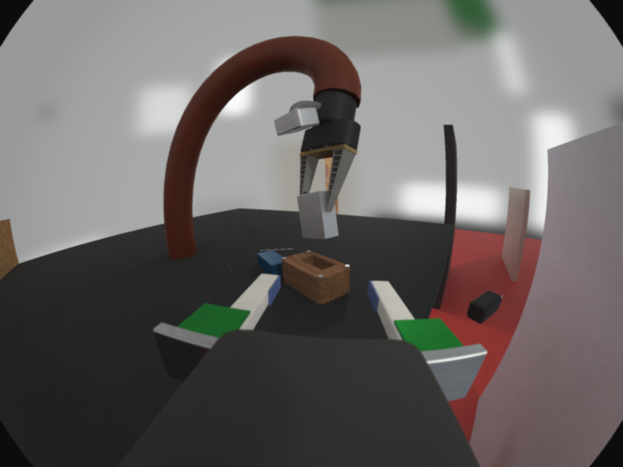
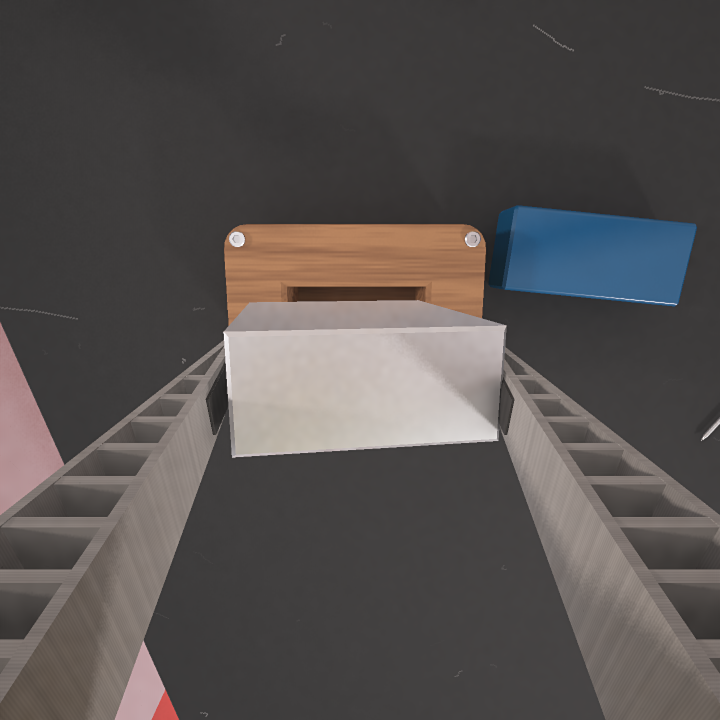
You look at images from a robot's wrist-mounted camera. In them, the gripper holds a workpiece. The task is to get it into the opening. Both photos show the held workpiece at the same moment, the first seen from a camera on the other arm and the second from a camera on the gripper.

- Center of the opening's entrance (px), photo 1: (317, 261)
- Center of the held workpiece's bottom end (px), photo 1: (319, 237)
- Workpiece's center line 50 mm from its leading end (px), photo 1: (315, 201)
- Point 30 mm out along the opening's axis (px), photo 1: (316, 241)
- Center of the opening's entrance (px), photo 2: (356, 319)
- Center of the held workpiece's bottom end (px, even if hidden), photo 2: (336, 338)
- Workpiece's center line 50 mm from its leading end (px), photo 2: (362, 377)
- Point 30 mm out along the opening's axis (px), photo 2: (355, 330)
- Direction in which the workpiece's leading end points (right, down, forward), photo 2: [-0.16, -0.22, 0.96]
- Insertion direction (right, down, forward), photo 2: [0.00, -0.22, 0.98]
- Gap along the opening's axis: 37 mm
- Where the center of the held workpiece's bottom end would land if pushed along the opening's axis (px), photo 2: (341, 323)
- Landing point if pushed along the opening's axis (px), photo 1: (320, 262)
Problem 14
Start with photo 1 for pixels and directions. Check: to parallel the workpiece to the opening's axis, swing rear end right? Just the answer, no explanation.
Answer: Yes
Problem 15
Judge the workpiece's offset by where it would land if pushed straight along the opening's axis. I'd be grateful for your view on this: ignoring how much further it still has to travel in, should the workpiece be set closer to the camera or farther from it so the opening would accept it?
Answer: farther
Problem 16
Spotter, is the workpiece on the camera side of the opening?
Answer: Yes
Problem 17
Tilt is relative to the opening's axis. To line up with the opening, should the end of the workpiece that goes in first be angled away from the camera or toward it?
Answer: away
